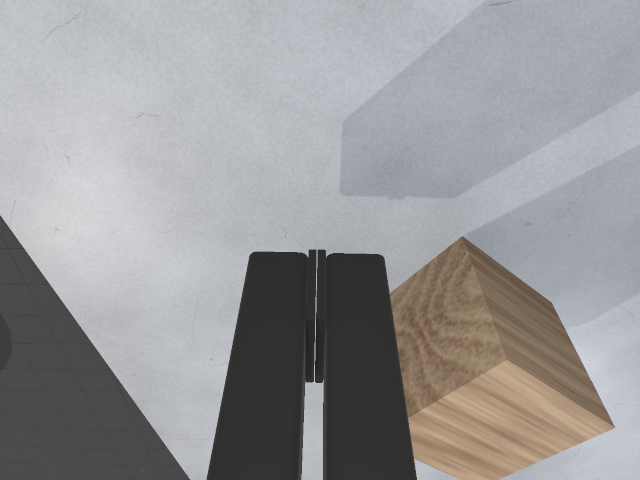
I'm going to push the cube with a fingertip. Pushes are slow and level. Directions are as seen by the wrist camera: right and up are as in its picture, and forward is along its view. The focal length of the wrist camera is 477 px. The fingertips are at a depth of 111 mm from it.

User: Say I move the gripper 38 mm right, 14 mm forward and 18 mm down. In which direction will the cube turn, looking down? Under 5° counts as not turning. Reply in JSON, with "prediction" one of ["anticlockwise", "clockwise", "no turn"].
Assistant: {"prediction": "clockwise"}
